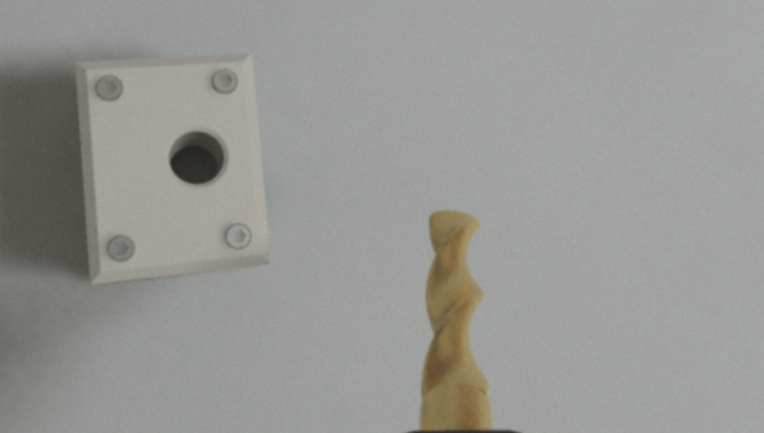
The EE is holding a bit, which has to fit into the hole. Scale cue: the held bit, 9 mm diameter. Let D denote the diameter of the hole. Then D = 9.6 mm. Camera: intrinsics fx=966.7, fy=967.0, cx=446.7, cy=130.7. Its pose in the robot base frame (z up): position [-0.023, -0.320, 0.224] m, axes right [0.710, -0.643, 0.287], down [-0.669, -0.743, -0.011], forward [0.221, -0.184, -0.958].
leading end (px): (454, 220)
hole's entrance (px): (196, 157)
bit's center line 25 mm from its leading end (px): (455, 298)
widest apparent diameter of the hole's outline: 56 px
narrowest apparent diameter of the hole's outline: 53 px
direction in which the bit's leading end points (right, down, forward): [0.00, -0.38, 0.93]

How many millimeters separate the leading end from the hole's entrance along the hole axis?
Unclear when looking along the axis: roughly 5 to 23 mm. A look from the side would settle it.
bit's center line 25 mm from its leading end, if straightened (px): (502, 213)
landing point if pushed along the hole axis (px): (432, 224)

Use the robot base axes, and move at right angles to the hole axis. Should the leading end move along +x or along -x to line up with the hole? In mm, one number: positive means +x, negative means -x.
-23

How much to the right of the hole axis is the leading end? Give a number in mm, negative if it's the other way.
43

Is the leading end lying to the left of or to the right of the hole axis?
right

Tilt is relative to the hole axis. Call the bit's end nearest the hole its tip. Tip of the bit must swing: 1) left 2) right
1

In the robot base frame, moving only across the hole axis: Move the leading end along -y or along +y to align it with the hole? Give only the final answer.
+y

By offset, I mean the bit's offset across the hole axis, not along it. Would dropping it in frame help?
No

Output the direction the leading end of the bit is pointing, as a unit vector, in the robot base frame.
[0.46, 0.11, -0.88]

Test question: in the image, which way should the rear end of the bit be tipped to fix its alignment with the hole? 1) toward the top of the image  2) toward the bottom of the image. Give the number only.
1

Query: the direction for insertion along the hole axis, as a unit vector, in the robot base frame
[-0.07, -0.10, -0.99]
